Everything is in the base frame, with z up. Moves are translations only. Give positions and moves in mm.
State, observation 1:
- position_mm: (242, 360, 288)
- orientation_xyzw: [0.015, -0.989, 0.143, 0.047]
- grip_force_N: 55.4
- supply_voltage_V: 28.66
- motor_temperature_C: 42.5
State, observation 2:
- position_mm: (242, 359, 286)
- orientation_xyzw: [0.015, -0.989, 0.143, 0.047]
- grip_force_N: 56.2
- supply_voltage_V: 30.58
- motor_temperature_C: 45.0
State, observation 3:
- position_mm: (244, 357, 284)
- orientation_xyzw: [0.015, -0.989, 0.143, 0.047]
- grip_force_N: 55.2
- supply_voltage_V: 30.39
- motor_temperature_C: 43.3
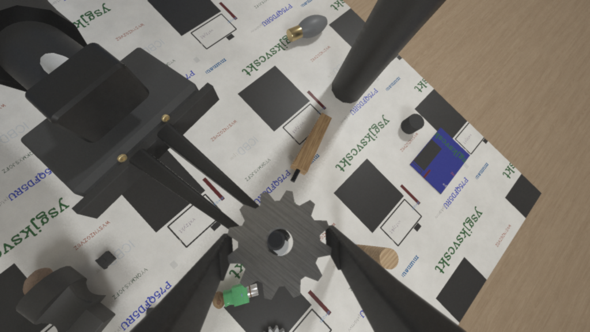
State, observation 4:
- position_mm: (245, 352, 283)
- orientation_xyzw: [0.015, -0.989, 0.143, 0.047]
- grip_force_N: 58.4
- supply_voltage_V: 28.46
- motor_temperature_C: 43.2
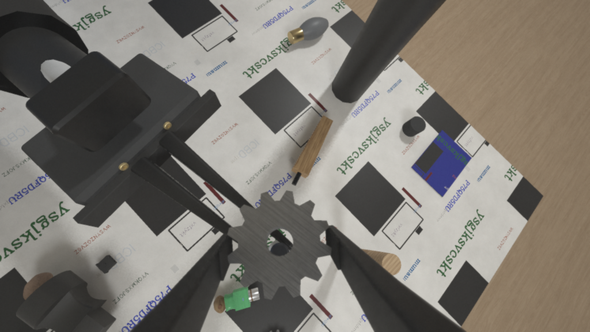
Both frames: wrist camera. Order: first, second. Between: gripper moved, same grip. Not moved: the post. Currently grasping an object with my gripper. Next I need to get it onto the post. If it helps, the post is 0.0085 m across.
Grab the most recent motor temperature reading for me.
43.2 C

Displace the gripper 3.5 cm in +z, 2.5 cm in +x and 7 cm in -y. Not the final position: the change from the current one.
(25, -70, 35)

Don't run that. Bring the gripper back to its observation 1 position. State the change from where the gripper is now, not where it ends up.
(-3, 8, 5)
